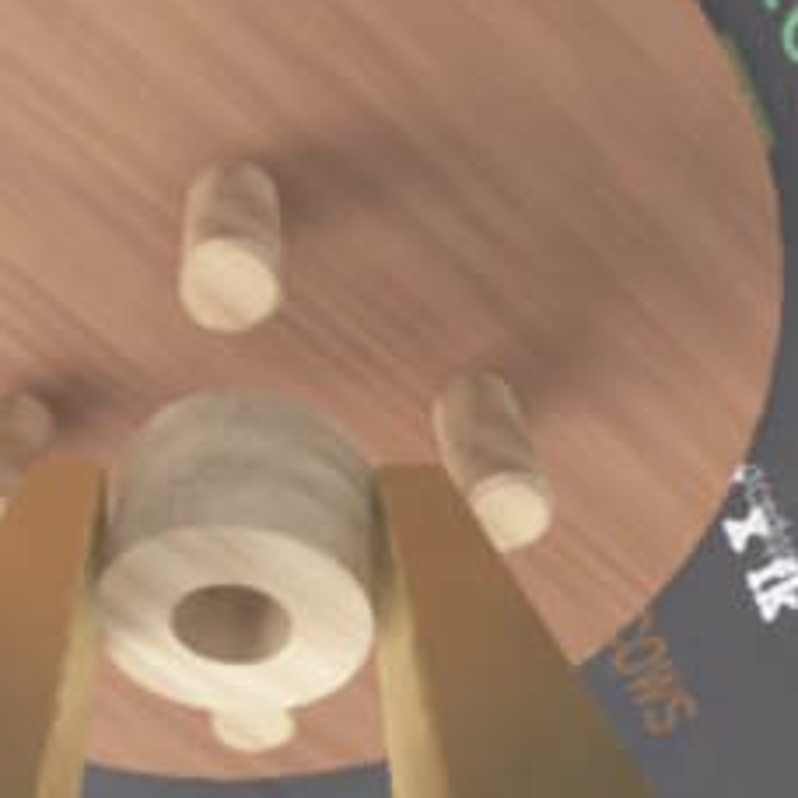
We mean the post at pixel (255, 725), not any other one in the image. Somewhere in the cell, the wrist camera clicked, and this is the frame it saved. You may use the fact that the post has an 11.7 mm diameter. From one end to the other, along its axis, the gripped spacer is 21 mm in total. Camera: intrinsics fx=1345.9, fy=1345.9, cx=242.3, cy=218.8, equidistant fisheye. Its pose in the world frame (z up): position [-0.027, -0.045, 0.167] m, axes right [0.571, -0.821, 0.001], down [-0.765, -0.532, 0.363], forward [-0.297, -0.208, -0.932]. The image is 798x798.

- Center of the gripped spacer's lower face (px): x=247, y=486
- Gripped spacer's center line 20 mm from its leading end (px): x=232, y=617
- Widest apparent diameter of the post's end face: 70 px
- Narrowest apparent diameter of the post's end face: 50 px
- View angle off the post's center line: 43 degrees
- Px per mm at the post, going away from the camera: 5.3
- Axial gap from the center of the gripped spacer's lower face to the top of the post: 7 mm
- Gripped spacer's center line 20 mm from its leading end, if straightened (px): x=248, y=592
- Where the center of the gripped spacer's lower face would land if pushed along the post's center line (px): x=247, y=453

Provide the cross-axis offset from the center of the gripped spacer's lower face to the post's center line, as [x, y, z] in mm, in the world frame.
[-35.0, -25.8, 0.0]

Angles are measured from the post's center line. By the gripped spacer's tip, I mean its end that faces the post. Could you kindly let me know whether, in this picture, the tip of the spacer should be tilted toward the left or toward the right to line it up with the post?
The tip should be tilted toward the left.

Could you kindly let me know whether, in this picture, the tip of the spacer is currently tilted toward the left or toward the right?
The tip is tilted toward the right.

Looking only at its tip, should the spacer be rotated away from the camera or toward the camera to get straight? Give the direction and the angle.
Away from the camera, 10°

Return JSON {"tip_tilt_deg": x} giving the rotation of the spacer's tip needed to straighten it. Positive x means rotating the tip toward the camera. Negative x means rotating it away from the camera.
{"tip_tilt_deg": -10}

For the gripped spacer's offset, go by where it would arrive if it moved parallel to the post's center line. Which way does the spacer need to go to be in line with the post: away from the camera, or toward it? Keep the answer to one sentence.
It needs to go away from the camera.

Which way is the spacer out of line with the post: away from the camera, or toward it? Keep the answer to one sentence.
It is out of line toward the camera.

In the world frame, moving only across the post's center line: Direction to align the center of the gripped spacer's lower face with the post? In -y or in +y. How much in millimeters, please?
-y, 26 mm

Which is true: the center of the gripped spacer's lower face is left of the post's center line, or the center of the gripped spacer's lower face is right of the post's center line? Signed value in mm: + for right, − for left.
-1

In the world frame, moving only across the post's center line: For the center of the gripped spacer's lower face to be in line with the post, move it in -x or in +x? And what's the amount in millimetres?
-x, 35 mm
